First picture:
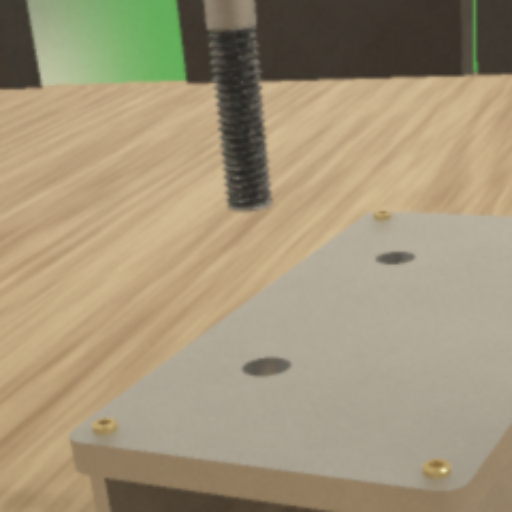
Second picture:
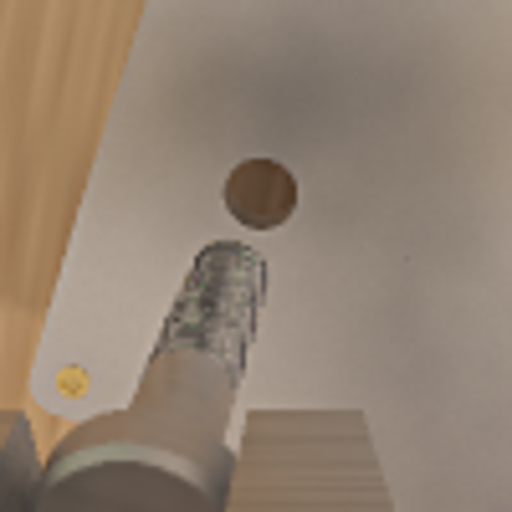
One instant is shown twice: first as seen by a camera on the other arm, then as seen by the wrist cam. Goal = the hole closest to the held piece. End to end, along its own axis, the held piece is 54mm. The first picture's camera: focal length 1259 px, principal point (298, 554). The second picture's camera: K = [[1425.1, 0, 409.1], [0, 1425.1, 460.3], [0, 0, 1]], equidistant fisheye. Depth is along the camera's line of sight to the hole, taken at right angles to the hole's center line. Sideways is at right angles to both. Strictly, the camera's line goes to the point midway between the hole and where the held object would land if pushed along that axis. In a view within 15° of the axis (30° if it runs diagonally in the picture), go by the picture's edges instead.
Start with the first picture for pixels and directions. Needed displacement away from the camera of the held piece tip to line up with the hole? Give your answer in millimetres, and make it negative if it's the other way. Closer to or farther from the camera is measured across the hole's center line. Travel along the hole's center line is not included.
0.0
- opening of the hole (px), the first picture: (266, 366)
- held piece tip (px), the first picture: (249, 206)
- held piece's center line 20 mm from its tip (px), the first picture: (237, 81)
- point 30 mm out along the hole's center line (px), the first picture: (249, 199)
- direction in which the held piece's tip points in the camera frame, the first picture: [0.08, 0.86, 0.50]
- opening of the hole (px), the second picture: (260, 194)
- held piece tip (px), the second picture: (229, 275)
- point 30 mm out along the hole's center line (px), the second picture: (228, 279)
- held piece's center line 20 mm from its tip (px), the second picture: (201, 353)
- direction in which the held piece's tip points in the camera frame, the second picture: [0.01, -0.45, 0.89]
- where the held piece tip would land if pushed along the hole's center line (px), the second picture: (260, 193)
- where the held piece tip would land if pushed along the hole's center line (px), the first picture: (266, 366)
